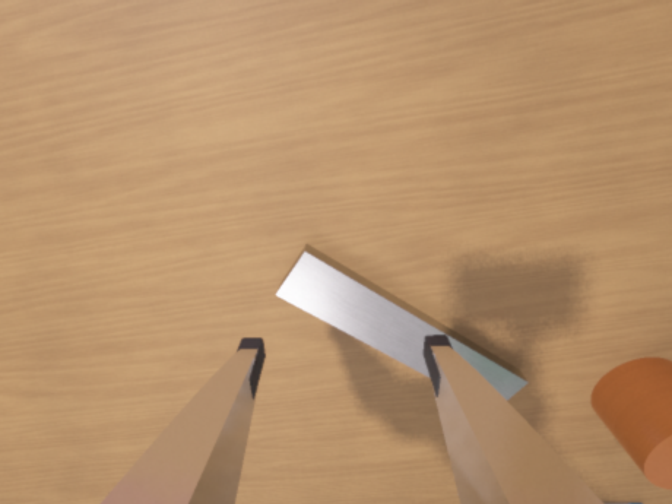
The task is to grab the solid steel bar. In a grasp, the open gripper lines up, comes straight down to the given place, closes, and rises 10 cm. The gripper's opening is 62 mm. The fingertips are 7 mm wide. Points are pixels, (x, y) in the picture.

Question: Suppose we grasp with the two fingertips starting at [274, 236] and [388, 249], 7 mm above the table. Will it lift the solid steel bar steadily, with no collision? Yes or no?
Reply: No
